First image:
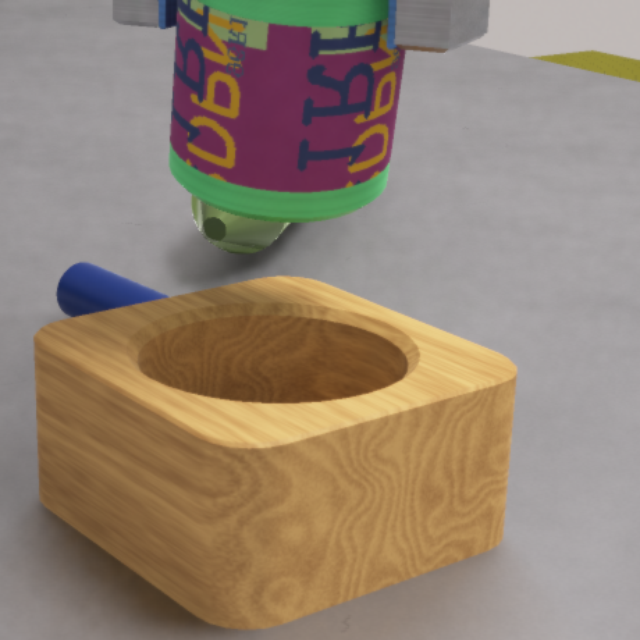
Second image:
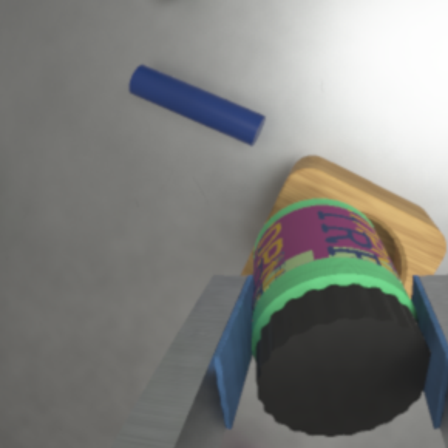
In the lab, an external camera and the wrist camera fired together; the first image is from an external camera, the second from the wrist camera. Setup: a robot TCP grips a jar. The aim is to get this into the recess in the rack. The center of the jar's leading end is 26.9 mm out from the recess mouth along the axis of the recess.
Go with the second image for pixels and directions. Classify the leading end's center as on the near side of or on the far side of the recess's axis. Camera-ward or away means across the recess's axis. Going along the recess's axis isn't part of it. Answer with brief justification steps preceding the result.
The second image: leading end at [316, 253], recess at [341, 272]
The first image: leading end at [277, 177], recess at [272, 348]
Let g be the gap along the axis, d the offset away from the second image's camera, and s the offset to the right in the second image
s ≈ -9.2 mm
In the second image it looks -6.7 mm out along the axis: 0.41 g + 0.91 d + 0.06 s = -6.7
In the first image it looks 32.5 mm out along the axis: 0.94 g - 0.31 d - 0.15 s = 32.5
Solving: g = 26.9 mm, d = -18.9 mm
Final answer: near side
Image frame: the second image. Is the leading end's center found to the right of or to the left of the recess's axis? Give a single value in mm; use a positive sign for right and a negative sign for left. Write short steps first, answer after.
Leading end at [316, 253], recess at [341, 272]
Gap along the axis ≈ 26.9 mm
Pushed straight in, it lands at [319, 228]
Its miss has a component of 23.2 px left
Scale that way ≈ 2.52 px/mm
Offset = 23.2 / 2.52 = 9.2 mm
Final answer: -9.2
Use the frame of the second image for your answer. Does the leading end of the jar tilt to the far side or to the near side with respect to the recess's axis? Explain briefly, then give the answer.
Leading end at [316, 253]
50 mm back along its center line: [340, 359]
If it were straight, that would be at [308, 335]
The difference has a component of 25.8 px to the far side
At about 3.53 px/mm, that's 25.8 / 3.53 = 7.3 mm
Its back end leans asin(7.3 / 50) = 8° that way, so its leading end points to the near side
Final answer: near side
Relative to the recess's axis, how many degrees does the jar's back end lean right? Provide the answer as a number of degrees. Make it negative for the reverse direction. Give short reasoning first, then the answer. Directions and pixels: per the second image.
Leading end at [316, 253]
50 mm back along its center line: [340, 359]
If it were straight, that would be at [308, 335]
The difference has a component of 32.1 px right
At about 4.39 px/mm, that's 32.1 / 4.39 = 7.3 mm
Its back end leans asin(7.3 / 50) = 8° that way, so its leading end points left
Final answer: 8
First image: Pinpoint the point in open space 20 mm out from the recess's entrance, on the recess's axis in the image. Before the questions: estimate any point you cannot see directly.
[275, 243]
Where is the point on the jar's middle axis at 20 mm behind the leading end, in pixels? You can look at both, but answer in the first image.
[286, 77]
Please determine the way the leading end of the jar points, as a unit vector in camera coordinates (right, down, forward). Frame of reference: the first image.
[-0.06, 0.83, 0.55]
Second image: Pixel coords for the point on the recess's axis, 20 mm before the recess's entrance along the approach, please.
[342, 295]
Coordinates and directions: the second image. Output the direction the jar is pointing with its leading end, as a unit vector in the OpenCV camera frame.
[-0.13, -0.36, 0.92]
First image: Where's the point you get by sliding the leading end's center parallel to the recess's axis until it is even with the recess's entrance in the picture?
[273, 311]
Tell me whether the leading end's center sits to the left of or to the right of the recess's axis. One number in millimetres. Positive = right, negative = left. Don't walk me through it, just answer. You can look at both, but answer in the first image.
0.1
